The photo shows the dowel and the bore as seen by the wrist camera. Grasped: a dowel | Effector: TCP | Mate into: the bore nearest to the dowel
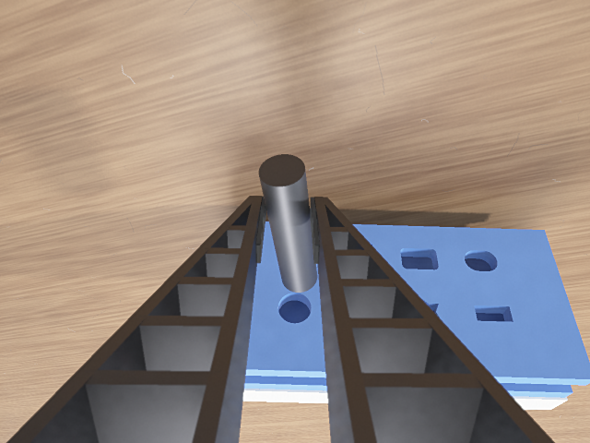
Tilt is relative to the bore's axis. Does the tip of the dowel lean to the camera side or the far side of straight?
It leans to the camera side, by 5°.
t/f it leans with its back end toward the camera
false
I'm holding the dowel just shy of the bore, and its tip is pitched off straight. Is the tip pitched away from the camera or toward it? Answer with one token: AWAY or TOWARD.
TOWARD
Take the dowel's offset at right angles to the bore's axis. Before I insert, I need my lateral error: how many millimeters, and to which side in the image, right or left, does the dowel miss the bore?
1 mm, right
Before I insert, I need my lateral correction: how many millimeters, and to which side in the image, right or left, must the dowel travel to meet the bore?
1 mm, left
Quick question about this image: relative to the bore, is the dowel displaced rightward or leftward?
It's displaced rightward.
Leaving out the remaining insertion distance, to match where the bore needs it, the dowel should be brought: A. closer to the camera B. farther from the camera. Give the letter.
A
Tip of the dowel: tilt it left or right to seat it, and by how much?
Left by 7°
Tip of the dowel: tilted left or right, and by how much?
Right by 7°
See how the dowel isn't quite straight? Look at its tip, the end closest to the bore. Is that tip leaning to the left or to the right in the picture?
Right
